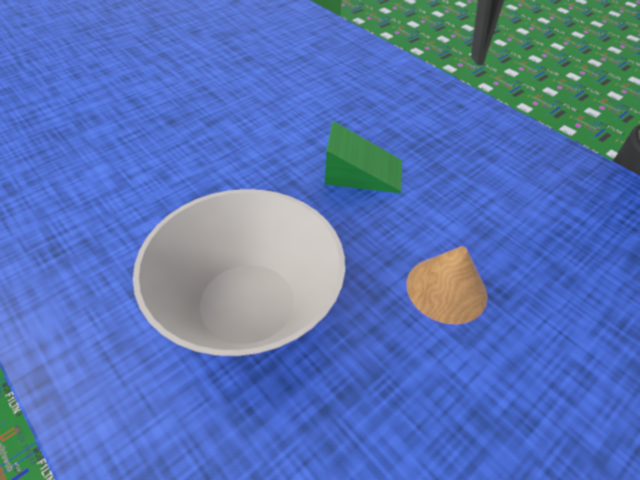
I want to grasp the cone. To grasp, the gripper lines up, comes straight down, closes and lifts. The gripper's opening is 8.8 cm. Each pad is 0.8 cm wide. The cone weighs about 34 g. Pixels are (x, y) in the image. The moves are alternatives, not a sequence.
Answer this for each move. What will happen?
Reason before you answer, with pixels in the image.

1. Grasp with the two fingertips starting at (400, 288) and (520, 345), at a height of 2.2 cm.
Way in: clear.
Between the pads: nothing. They close 1.3 cm to the side of it.
Answer: The fingers miss it, and close on air.

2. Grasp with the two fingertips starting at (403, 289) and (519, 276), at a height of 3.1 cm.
Way in: clear.
The fingers overlap it by 0.3 cm from their tips.
They meet a corner or a slope.
That's too steep for friction to hold.
Answer: It slips out as the fingers close.
